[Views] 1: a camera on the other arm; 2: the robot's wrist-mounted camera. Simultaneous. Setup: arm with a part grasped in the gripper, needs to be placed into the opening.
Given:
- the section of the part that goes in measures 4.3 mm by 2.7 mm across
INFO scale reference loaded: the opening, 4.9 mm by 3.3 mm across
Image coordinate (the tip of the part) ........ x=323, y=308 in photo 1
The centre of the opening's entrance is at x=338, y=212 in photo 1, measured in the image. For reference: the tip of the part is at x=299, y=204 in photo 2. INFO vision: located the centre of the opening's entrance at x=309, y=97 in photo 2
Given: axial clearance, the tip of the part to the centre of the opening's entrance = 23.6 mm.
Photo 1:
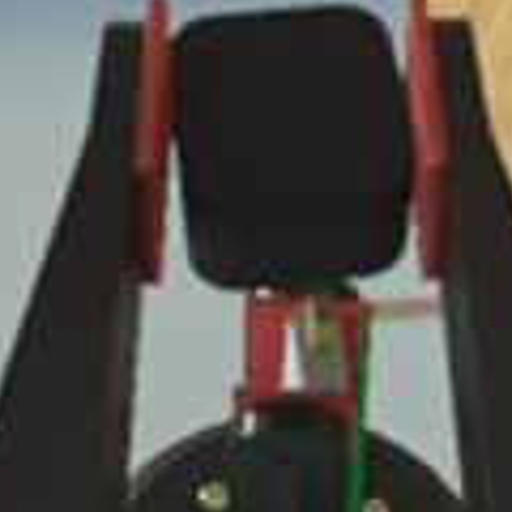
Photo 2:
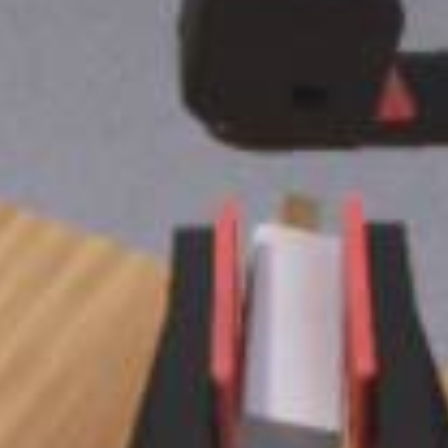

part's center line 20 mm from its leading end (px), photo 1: x=313, y=378
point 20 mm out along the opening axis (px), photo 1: x=333, y=314
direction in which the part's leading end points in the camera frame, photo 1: [0.07, -0.58, -0.81]
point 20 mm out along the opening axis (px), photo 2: x=324, y=193
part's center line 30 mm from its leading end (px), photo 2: x=290, y=377
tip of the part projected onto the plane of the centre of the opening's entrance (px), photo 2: x=284, y=90
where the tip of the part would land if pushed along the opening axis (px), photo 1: x=329, y=188

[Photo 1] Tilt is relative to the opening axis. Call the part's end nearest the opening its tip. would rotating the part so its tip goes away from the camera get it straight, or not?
yes

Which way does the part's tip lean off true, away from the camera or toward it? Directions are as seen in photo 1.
Toward

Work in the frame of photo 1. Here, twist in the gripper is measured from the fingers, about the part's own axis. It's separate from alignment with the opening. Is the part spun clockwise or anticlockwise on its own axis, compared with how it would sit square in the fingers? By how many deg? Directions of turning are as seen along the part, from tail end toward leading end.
Unclear from this view: probably between 35 deg clockwise and 5 deg clockwise. A closer look or another angle would help.

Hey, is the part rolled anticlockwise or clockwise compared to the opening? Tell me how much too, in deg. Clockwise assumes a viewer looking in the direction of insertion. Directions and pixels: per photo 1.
Can't tell exactly from this view: probably between 22 deg clockwise and 8 deg anticlockwise. A closer look or another angle would help.

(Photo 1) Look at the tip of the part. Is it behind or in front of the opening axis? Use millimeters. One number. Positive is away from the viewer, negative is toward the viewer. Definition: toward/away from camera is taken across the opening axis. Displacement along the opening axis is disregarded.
3.2
